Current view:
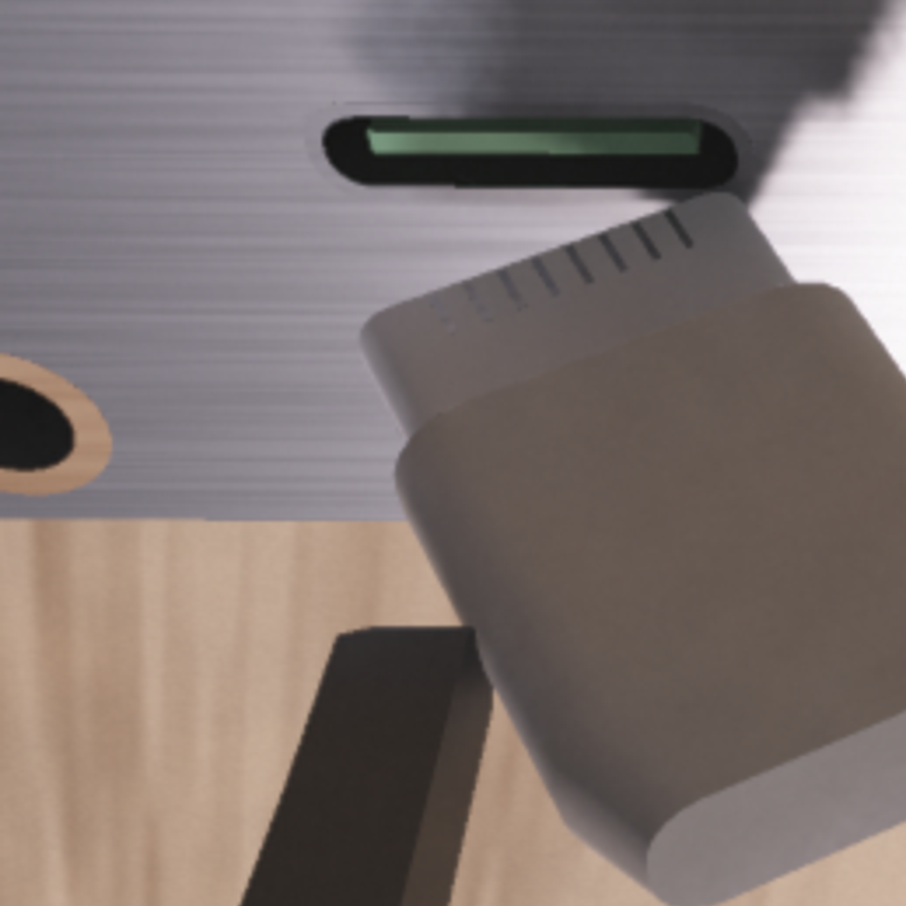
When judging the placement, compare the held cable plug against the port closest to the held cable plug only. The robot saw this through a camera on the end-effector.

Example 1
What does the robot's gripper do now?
Swing the held cable plug's back end 27° left and 13° away from the camera, pivoting on its leading end. Move the held cable plug 2.9 mm left and 3.6 mm toward the camera. Then slide it straight in.
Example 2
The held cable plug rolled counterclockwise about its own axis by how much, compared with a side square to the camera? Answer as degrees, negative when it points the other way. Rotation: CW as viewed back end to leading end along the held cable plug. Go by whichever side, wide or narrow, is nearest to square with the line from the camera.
-13
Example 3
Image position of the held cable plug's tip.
[556, 280]
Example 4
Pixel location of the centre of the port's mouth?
[531, 152]
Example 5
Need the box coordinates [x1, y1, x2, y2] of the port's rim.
[314, 115, 742, 188]
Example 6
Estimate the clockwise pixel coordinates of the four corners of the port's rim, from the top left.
[314, 115], [730, 117], [742, 188], [336, 186]
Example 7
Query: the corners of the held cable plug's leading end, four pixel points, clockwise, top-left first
[349, 317], [737, 179], [749, 245], [370, 383]
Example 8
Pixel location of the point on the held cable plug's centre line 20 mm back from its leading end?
[694, 506]
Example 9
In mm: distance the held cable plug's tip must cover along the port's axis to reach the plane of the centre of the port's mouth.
5.7 mm
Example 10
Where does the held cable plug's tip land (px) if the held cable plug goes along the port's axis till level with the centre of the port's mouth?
[571, 210]
